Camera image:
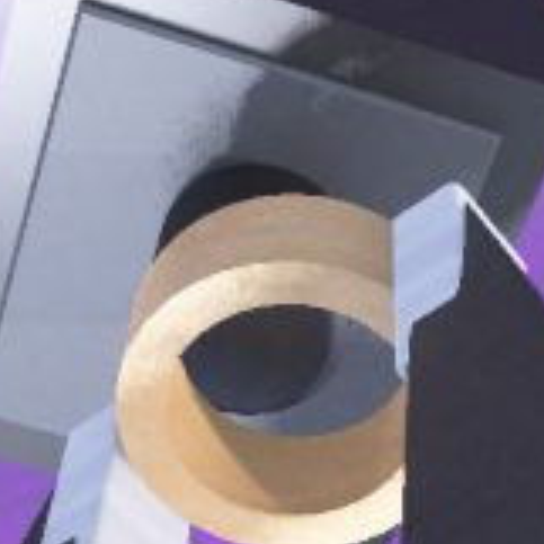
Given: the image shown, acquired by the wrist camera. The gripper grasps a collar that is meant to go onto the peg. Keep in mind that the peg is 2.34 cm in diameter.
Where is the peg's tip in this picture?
(242, 336)
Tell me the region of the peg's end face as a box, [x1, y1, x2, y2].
[155, 259, 329, 409]
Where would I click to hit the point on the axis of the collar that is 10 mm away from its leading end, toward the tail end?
(293, 391)
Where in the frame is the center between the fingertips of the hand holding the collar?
(290, 353)
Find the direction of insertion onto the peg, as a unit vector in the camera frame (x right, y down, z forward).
[0.02, -0.49, 0.87]
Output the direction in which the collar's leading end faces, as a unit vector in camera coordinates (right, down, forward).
[0.00, -0.51, 0.86]
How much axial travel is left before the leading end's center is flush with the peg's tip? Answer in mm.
7 mm
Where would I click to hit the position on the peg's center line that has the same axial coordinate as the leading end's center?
(237, 368)
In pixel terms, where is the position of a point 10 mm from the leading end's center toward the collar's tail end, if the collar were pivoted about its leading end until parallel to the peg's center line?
(291, 389)
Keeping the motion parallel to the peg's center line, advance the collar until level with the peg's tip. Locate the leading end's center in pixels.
(300, 307)
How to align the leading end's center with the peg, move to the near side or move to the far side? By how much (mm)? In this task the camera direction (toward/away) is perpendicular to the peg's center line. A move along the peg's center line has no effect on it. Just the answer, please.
Far side, 5 mm
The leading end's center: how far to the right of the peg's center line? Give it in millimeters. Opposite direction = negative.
6
